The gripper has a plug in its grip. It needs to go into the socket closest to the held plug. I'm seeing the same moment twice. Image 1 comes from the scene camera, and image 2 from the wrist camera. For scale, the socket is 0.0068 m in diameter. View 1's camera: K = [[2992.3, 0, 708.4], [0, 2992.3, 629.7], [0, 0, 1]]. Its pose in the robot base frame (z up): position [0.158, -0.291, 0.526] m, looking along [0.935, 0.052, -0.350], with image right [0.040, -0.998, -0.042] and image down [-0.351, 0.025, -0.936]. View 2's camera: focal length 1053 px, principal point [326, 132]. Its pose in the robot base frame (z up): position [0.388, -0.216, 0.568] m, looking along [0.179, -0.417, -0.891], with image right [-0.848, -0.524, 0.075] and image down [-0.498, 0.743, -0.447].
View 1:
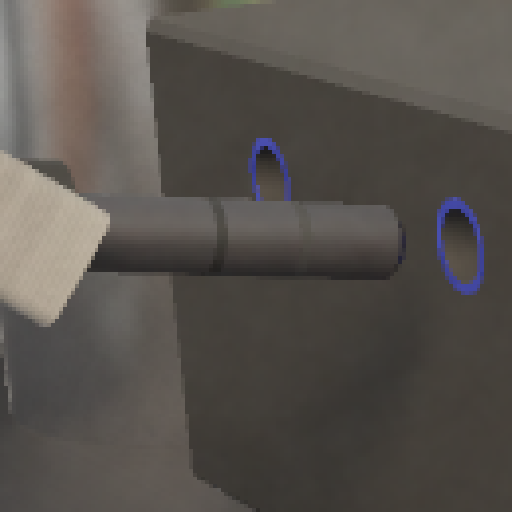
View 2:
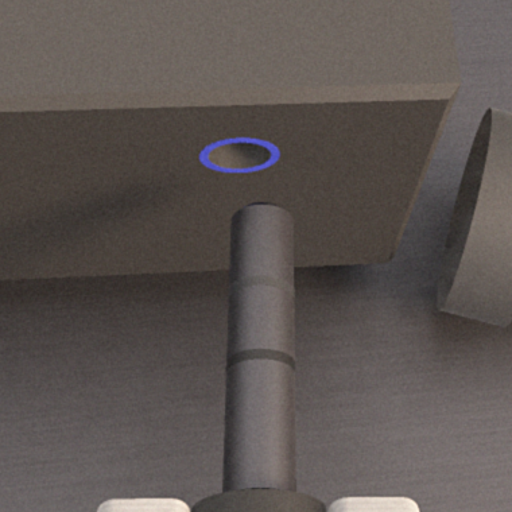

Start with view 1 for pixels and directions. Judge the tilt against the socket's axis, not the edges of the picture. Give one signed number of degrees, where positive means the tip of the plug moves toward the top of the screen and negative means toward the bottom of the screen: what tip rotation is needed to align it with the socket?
11
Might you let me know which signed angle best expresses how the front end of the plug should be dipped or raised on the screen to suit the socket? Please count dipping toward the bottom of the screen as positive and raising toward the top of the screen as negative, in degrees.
-11°
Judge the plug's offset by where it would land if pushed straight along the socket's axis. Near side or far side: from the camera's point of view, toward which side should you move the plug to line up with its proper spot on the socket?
Far side
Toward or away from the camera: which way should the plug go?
Away from the camera
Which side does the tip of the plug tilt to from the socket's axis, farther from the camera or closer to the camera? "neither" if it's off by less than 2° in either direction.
neither
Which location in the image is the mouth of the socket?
[460, 246]
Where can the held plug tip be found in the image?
[394, 243]
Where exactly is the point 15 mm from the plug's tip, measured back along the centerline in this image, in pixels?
[230, 237]
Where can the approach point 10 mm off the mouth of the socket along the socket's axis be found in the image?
[359, 265]
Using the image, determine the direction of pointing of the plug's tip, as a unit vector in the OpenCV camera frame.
[0.86, -0.03, 0.52]
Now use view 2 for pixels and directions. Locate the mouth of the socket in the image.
[239, 155]
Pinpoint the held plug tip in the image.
[262, 213]
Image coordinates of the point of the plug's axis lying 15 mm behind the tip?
[260, 348]
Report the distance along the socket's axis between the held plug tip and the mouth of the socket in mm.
7.5 mm
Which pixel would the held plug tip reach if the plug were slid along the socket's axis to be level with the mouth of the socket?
[259, 147]
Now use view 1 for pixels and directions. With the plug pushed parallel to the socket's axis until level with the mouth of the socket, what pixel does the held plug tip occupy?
[470, 229]
